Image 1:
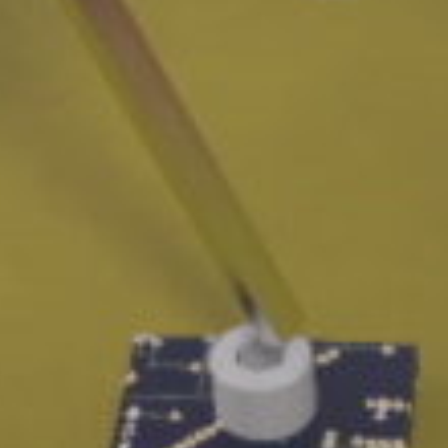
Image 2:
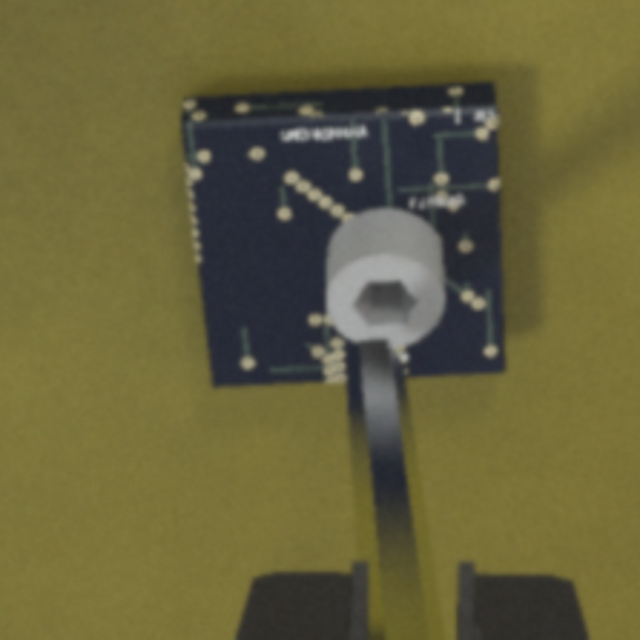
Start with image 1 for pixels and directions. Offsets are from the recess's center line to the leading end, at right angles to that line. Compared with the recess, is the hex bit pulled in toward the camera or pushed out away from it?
Pulled in
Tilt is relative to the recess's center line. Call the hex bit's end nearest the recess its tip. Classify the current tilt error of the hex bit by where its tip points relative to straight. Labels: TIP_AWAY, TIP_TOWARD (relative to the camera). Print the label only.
TIP_TOWARD
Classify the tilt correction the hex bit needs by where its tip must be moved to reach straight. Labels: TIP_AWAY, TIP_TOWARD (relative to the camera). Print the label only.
TIP_AWAY
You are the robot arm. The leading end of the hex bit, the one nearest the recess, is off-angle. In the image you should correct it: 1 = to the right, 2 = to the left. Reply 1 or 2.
2
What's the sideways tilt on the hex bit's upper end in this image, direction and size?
Left, 22°
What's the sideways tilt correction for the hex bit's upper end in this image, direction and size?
Right, 22°
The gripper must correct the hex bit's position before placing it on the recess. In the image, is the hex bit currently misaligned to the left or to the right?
To the right
